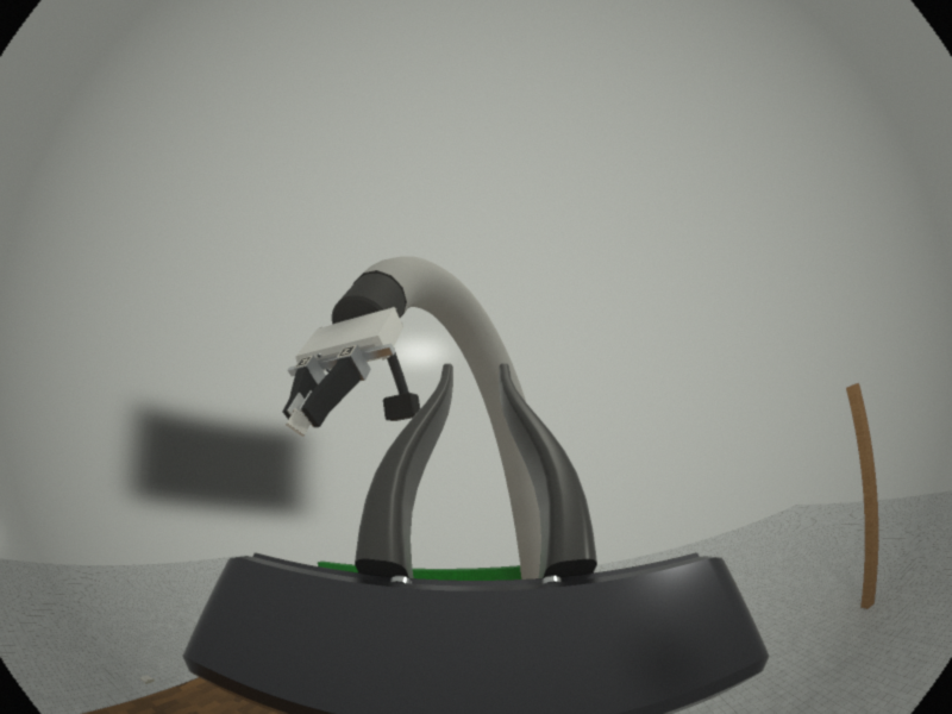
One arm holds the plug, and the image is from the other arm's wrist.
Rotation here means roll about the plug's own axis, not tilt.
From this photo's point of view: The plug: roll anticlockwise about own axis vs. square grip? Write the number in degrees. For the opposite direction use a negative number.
+32
